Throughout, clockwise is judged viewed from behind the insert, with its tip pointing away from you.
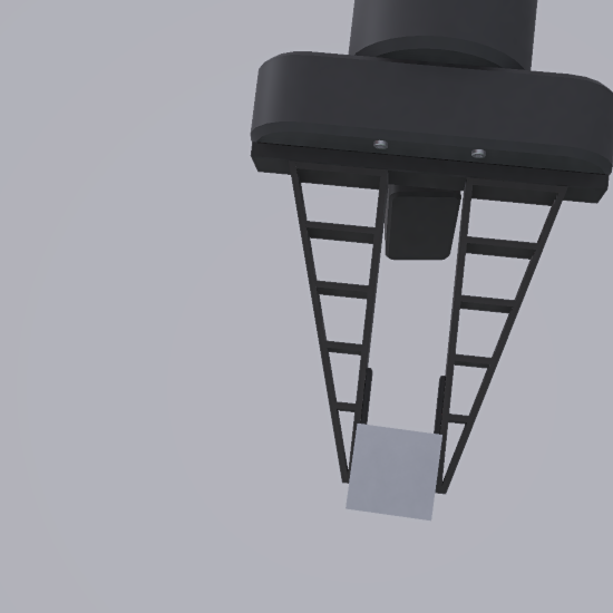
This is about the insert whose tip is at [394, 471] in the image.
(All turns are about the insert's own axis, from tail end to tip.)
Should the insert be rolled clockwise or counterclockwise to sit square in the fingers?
clockwise

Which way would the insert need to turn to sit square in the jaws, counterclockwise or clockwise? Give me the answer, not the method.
clockwise
